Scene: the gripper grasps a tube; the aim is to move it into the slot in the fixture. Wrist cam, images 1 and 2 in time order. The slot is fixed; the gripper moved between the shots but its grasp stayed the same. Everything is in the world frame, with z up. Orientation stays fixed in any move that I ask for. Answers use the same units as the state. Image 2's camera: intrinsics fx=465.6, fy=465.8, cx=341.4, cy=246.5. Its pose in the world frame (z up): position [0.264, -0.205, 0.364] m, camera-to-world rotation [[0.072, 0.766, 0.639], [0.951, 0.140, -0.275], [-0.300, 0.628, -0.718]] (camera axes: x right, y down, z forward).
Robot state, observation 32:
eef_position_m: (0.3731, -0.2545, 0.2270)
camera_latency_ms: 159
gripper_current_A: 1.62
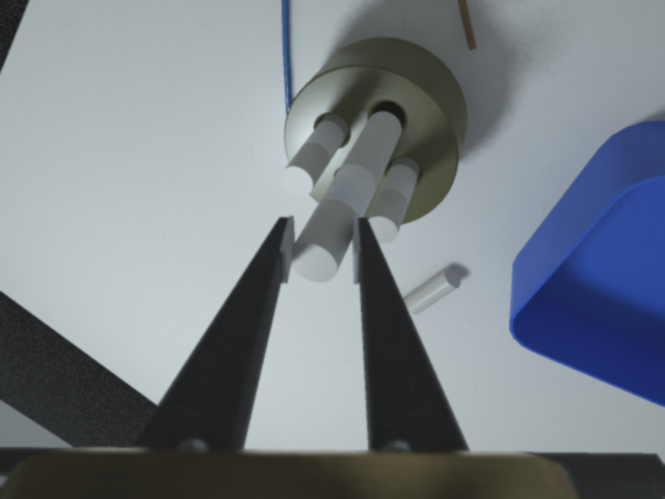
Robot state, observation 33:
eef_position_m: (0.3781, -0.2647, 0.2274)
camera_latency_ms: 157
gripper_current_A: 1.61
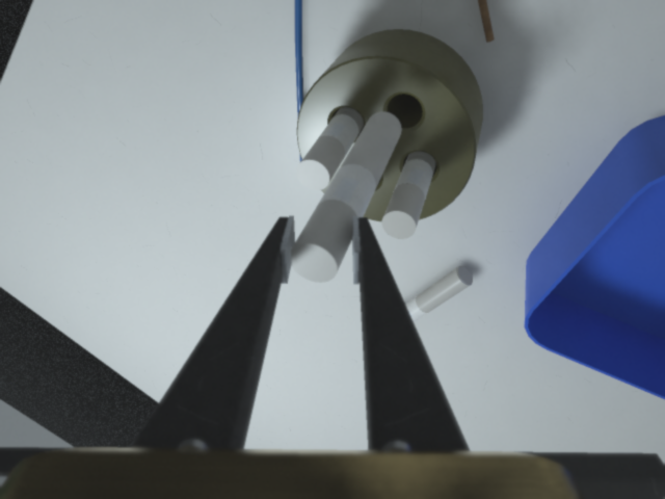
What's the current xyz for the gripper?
(0.3781, -0.2647, 0.2274)

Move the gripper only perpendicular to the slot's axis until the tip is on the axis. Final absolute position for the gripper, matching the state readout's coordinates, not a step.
(0.3843, -0.2609, 0.2274)

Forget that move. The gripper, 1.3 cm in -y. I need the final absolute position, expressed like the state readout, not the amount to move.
(0.3781, -0.2777, 0.2274)
